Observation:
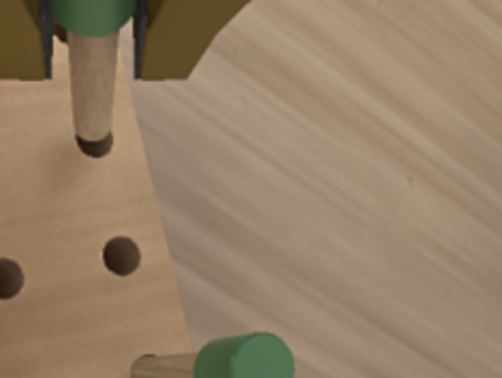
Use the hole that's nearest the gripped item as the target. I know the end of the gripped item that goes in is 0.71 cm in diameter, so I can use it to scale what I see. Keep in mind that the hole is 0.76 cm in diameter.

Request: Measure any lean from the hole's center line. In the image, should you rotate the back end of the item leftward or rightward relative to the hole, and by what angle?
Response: Rightward, 20°

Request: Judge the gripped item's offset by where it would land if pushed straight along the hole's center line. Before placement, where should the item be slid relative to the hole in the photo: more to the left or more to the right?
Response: It should be slid more to the right.

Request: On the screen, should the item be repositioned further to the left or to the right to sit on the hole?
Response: It should be repositioned further to the right.
